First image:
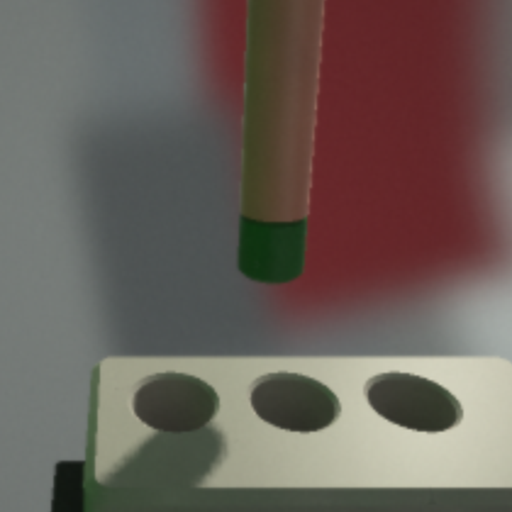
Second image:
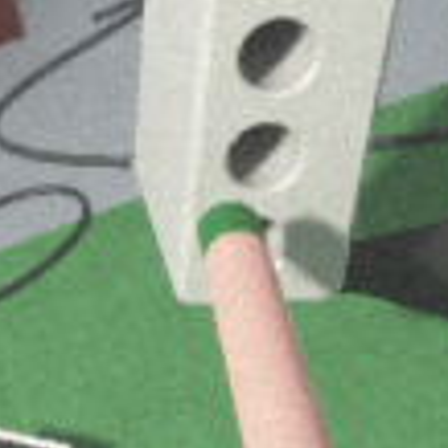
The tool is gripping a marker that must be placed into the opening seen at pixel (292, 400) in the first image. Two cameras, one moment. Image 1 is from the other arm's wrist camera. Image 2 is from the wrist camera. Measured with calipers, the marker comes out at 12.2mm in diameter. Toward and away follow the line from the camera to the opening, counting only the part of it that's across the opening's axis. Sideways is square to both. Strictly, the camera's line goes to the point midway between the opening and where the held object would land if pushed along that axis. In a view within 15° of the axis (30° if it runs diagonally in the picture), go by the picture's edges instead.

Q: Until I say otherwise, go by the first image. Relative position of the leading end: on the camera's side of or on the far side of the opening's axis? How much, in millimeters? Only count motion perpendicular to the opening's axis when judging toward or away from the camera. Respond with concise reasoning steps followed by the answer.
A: The first image: leading end at (270, 272), opening at (292, 400)
The second image: leading end at (228, 225), opening at (264, 158)
Let g be the gap along the axis, d the offset away from the first image's camera, and s the offset to the right in the first image
s ≈ -7.0 mm
In the first image it looks 22.4 mm out along the axis: 0.79 g + 0.61 d + 0.02 s = 22.4
In the second image it looks 7.9 mm out along the axis: 0.52 g - 0.64 d - 0.56 s = 7.9
Solving: g = 20.5 mm, d = 10.4 mm
Answer: Far side, 10.4 mm

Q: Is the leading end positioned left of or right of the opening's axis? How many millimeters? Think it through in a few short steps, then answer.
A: Leading end at (270, 272), opening at (292, 400)
Gap along the axis ≈ 20.4 mm
Pushed straight in, it lands at (260, 361)
Its miss has a component of 37.3 px left
Scale that way ≈ 5.34 px/mm
Offset = 37.3 / 5.34 = 7.0 mm
Answer: Left, 7.0 mm

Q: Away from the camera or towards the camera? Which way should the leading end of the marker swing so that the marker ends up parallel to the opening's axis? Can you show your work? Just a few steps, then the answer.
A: Leading end at (270, 272)
30 mm back along its center line: (279, 112)
If it were straight, that would be at (287, 115)
The difference has a component of 2.8 px away from the camera
At about 1.42 px/mm, that's 2.8 / 1.42 = 2.0 mm
Its rear end leans asin(2.0 / 30) = 4° that way, so its leading end points towards the camera
Answer: Away

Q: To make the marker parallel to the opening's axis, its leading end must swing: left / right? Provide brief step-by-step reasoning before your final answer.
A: Leading end at (270, 272)
30 mm back along its center line: (279, 112)
If it were straight, that would be at (287, 115)
The difference has a component of 9.3 px left
At about 6.03 px/mm, that's 9.3 / 6.03 = 1.5 mm
Its rear end leans asin(1.5 / 30) = 3° that way, so its leading end points right
Answer: Left
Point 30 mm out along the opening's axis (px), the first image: (313, 255)
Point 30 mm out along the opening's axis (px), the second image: (306, 232)
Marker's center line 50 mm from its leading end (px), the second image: (274, 397)
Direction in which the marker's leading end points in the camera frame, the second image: [0.00, -0.58, 0.81]
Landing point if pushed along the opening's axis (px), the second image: (206, 176)
